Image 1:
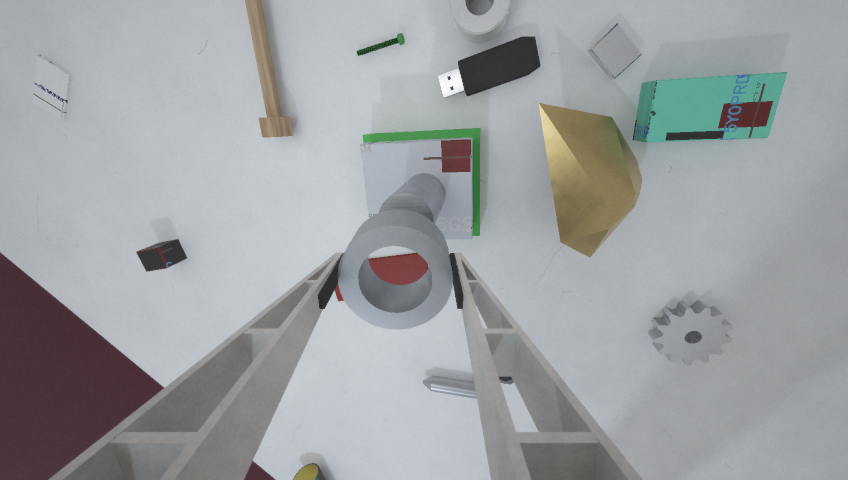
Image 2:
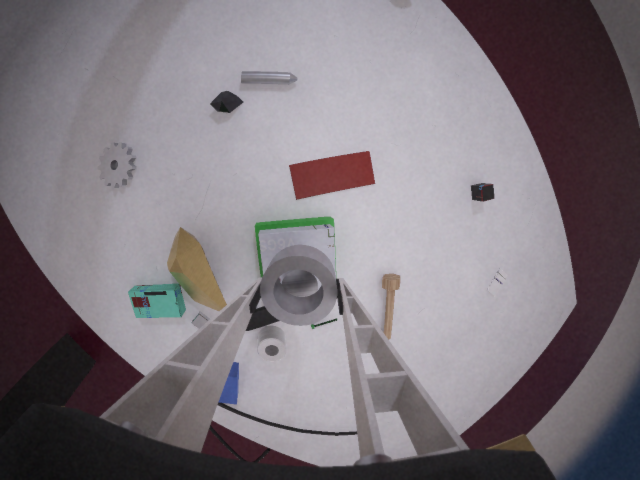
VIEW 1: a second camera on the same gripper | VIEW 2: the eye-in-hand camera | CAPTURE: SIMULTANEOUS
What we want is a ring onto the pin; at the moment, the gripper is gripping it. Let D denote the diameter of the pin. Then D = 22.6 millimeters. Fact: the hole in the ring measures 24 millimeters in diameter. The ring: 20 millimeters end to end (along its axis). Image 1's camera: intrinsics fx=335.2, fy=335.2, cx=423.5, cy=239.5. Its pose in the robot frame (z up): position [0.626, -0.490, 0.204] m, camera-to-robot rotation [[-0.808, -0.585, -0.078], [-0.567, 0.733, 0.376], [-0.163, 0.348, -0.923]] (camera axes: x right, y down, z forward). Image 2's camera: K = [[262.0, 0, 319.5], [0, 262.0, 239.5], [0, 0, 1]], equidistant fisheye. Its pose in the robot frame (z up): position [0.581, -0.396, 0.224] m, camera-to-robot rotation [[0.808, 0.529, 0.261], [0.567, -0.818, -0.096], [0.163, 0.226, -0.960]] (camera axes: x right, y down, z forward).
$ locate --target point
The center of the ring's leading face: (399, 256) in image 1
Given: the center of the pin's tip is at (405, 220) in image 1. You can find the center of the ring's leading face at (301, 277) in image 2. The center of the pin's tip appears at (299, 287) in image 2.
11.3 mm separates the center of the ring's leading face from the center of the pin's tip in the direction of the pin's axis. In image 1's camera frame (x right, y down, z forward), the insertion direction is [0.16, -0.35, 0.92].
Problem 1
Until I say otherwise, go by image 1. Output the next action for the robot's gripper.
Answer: Tilt the ring's tail end 9° left, pivoting on its leading end. Move the ring 10.8 mm toward the top of the picture. Then guide it straight on.
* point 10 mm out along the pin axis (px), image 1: (399, 228)
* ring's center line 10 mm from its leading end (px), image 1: (397, 267)
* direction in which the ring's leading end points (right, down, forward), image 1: [0.00, -0.34, 0.94]
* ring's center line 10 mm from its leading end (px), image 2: (299, 284)
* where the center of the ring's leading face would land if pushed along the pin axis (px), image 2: (299, 270)
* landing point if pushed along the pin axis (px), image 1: (405, 246)
